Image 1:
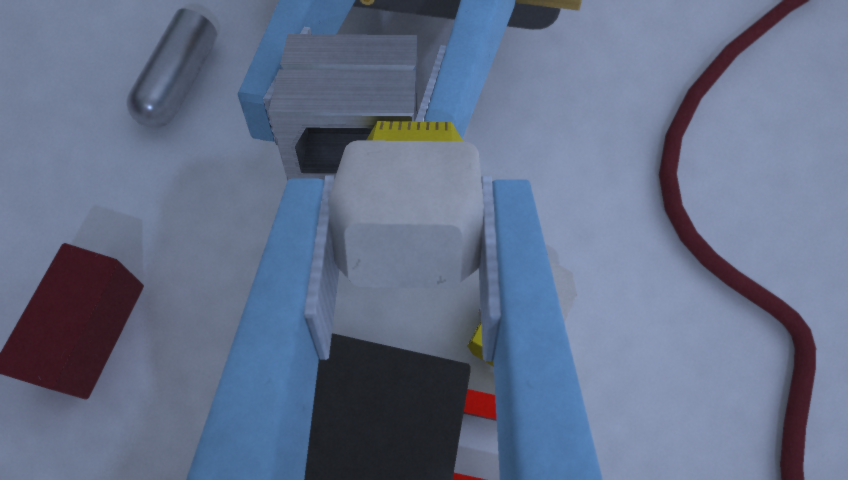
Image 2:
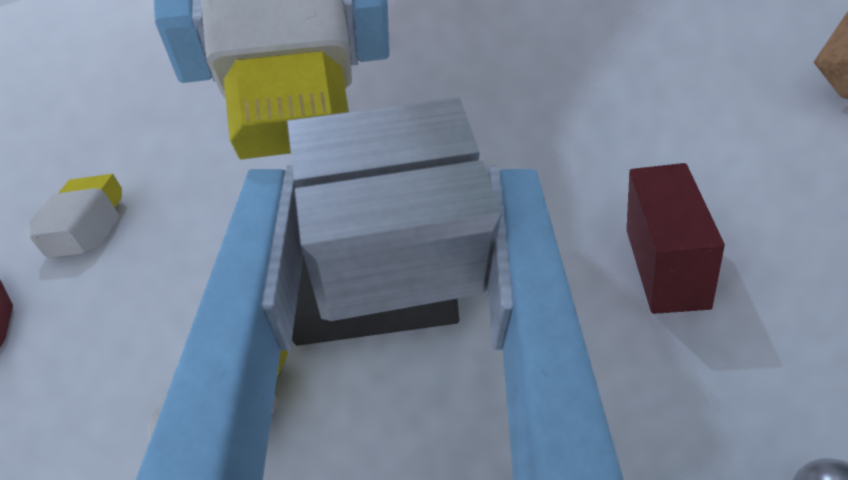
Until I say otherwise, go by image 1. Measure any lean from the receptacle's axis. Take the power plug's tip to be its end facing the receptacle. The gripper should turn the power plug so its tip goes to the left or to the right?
So the tip goes to the left.
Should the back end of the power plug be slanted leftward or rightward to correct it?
It should be slanted rightward.
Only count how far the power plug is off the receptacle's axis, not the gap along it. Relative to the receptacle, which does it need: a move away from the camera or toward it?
away
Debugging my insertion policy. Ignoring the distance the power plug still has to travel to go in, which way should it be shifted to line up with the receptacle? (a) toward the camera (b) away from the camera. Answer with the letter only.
b
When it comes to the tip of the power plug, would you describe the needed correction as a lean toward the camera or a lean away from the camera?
Toward
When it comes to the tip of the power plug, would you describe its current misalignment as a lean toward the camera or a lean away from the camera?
Away
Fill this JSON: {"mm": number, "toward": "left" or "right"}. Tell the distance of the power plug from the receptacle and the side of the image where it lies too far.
{"mm": 13, "toward": "right"}
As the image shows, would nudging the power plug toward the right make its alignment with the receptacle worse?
Yes
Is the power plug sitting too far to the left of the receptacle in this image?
No
